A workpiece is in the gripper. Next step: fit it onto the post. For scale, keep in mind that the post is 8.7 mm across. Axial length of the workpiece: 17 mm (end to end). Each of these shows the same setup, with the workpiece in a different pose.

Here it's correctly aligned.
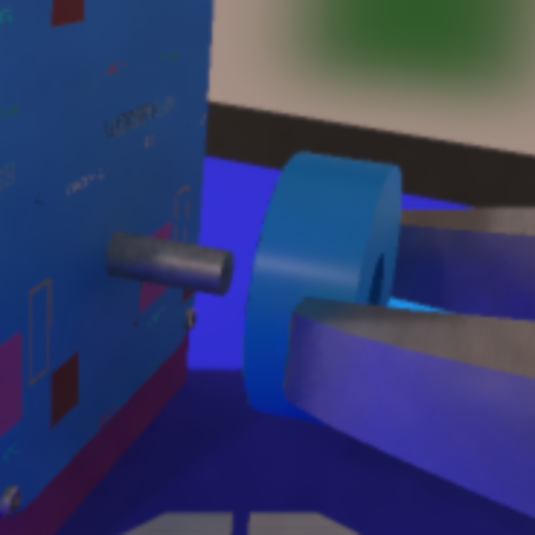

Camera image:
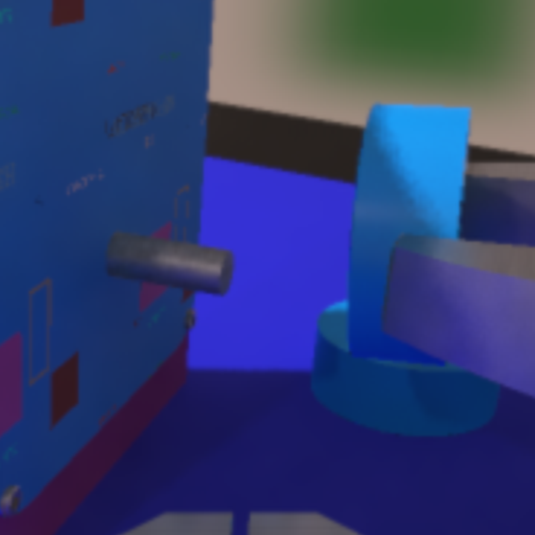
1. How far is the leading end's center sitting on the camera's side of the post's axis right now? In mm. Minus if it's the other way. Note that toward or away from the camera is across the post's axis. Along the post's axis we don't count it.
-11.1
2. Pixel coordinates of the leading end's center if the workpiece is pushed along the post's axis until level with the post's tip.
(251, 214)
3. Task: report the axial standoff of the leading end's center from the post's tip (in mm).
22.4 mm
